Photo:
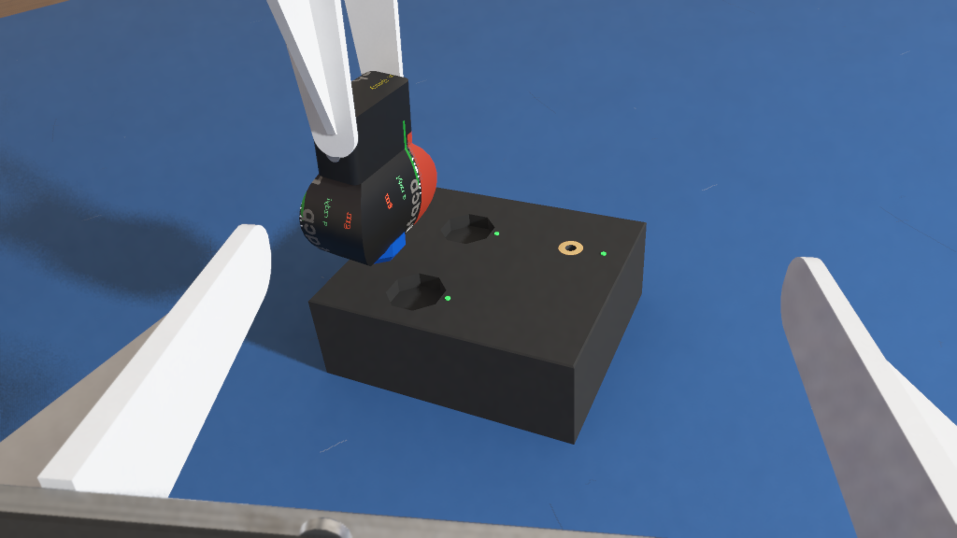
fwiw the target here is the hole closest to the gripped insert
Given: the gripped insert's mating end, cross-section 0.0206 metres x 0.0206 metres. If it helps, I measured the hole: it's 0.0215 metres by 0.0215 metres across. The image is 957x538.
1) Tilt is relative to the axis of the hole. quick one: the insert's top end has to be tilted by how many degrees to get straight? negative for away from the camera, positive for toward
-2°
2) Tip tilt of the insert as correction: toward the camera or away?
As correction, the tip should be tilted 2° toward the camera.
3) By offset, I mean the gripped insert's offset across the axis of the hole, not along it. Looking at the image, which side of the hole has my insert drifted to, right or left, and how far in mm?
Left, 11.9 mm
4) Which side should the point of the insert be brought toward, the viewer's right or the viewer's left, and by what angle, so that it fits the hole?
The viewer's right, 4°
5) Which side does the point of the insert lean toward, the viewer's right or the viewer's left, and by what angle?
The viewer's left, 4°
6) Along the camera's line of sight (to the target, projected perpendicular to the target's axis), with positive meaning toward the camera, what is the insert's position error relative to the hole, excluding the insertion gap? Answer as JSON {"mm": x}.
{"mm": -9.5}
